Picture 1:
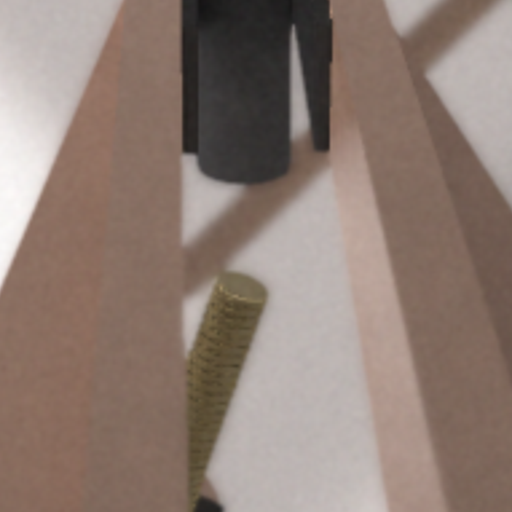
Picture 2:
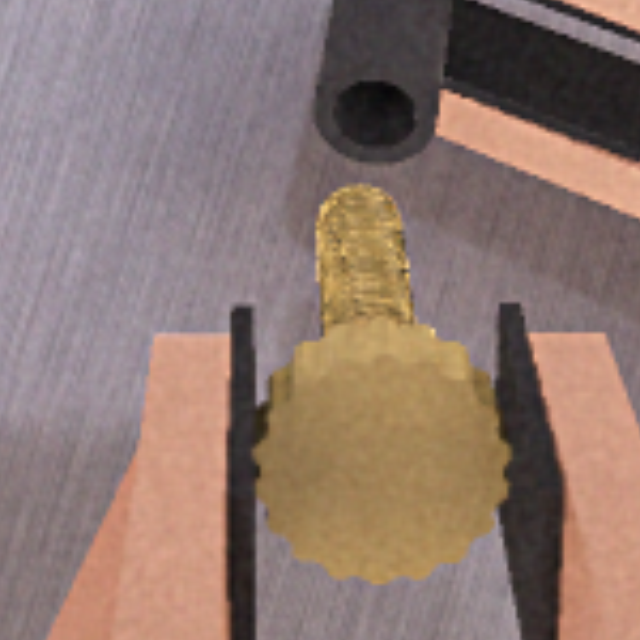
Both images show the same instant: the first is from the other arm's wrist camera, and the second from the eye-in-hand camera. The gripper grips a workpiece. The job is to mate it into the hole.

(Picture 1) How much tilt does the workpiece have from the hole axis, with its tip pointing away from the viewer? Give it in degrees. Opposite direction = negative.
3
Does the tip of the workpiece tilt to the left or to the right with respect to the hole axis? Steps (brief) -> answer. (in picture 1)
Tip at [243, 283]
10 mm back along its center line: [212, 371]
If it were straight, that would be at [243, 373]
The difference has a component of 31.2 px to the left
At about 9.92 px/mm, that's 31.2 / 9.92 = 3.1 mm
Its tail end leans asin(3.1 / 10) = 18° that way, so its tip points to the right
So: right
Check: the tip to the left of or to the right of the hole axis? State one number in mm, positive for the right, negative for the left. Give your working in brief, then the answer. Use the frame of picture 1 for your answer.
Tip at [243, 283], hole at [243, 165]
Gap along the axis ≈ 12.8 mm
Pushed straight in, it lands at [242, 165]
Its miss has a component of 1.0 px to the left
Scale that way ≈ 10.28 px/mm
Offset = 1.0 / 10.28 = 0.1 mm
So: -0.1
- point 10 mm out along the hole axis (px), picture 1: [244, 258]
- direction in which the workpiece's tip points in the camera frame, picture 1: [0.30, -0.93, -0.19]
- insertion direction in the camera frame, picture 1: [-0.01, -0.97, -0.25]
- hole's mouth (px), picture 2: [375, 114]
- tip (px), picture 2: [358, 222]
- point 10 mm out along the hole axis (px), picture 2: [362, 198]
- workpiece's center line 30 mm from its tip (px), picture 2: [376, 414]
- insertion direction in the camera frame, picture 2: [0.10, -0.64, 0.77]
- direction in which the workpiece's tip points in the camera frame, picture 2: [-0.04, -0.38, 0.92]
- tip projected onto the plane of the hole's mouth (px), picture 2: [375, 113]
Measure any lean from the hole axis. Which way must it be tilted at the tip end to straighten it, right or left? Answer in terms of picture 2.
right
